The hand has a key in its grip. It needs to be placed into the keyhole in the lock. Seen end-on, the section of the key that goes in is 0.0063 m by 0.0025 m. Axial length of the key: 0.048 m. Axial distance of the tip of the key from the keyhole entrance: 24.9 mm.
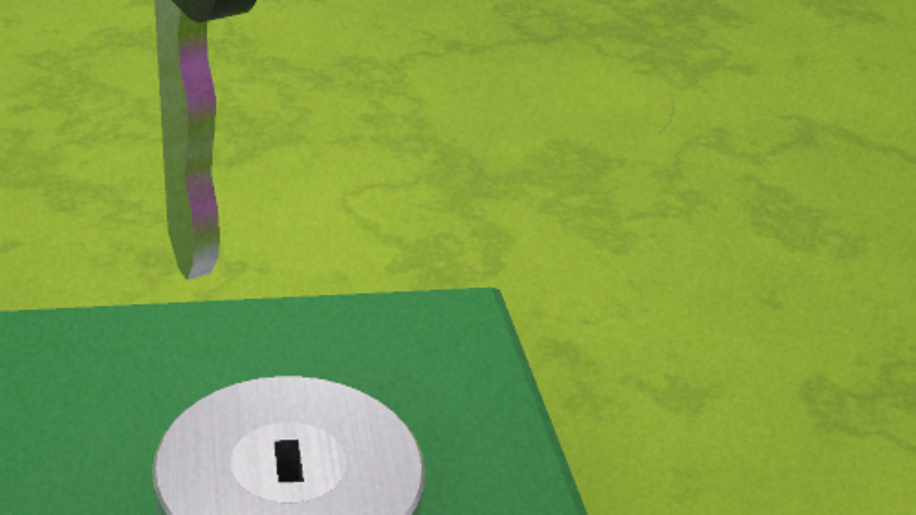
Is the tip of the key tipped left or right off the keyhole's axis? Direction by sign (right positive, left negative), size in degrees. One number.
-1
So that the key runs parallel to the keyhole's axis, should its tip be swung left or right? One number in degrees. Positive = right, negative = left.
+1
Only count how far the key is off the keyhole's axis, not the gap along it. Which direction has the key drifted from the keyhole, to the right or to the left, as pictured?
It has drifted to the left.
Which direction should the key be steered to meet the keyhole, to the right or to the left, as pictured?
It should be steered to the right.
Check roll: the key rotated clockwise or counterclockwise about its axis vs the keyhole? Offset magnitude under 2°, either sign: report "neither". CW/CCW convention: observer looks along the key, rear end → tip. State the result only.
Counterclockwise
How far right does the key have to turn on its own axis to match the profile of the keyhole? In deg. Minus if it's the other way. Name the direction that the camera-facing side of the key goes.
-23
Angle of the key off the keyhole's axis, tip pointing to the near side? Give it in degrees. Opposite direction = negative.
-3
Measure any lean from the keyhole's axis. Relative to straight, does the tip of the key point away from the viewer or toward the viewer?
away
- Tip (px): [195, 271]
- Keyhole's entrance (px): [288, 461]
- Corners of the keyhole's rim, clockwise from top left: [273, 440], [298, 439], [304, 482], [278, 483]
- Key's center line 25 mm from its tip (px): [185, 24]
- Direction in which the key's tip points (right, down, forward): [-0.01, 0.77, 0.64]
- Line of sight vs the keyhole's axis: 46°
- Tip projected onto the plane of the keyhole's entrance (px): [205, 463]
